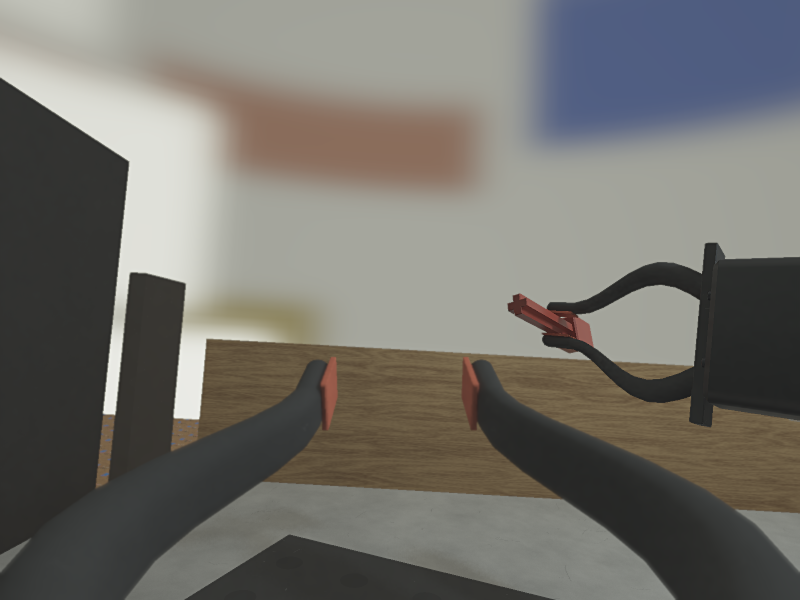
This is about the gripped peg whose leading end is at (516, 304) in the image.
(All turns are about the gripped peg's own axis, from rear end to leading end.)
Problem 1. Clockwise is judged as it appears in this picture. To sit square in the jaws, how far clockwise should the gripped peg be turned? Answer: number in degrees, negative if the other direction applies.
+18
